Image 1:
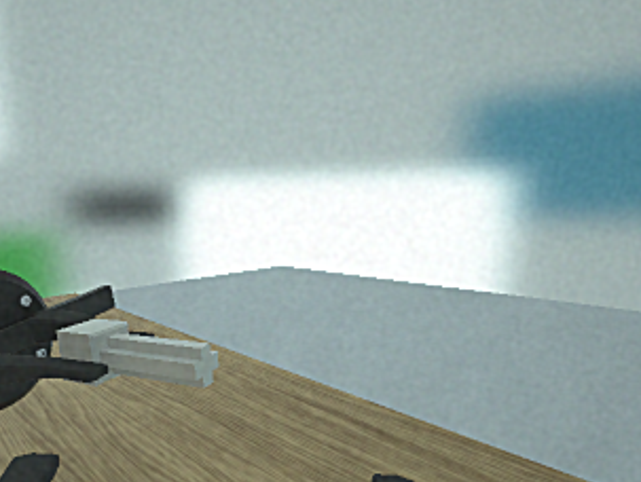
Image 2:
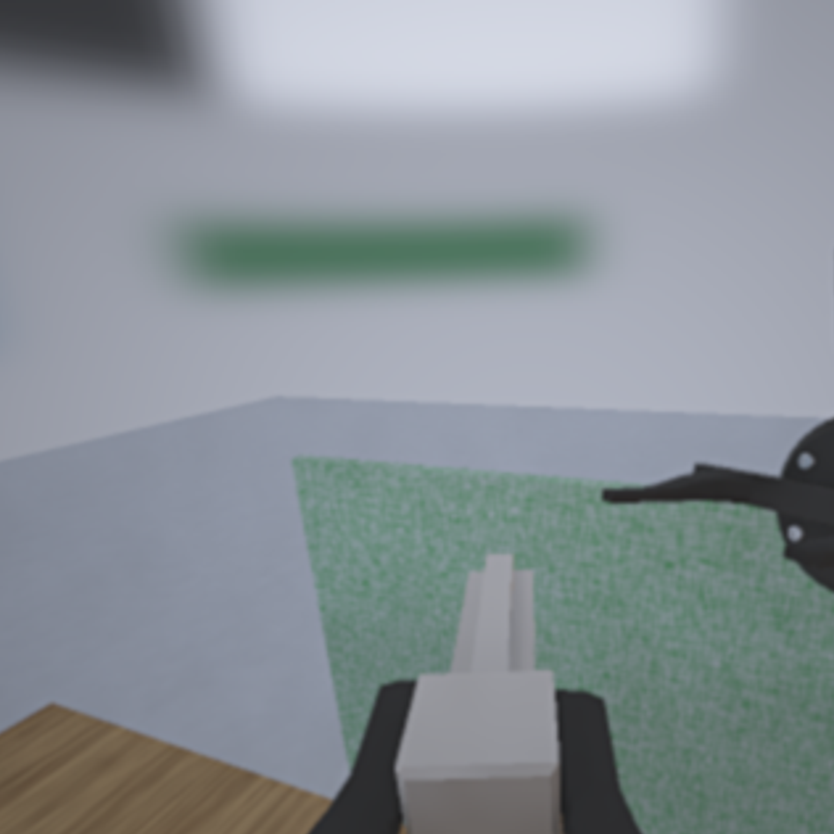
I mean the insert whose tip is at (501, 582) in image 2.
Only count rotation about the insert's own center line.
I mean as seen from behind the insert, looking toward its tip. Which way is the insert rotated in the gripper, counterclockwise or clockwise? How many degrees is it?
counterclockwise, 7°
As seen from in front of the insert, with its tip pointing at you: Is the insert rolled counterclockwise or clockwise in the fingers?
clockwise
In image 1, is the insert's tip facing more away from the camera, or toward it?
toward
